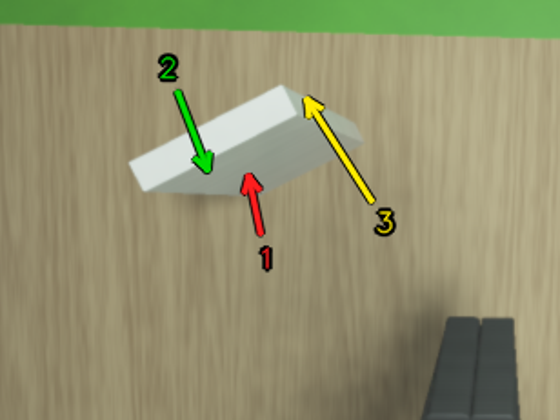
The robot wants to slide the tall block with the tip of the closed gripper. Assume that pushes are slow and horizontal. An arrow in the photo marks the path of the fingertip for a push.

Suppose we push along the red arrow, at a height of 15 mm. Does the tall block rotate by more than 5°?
Yes.
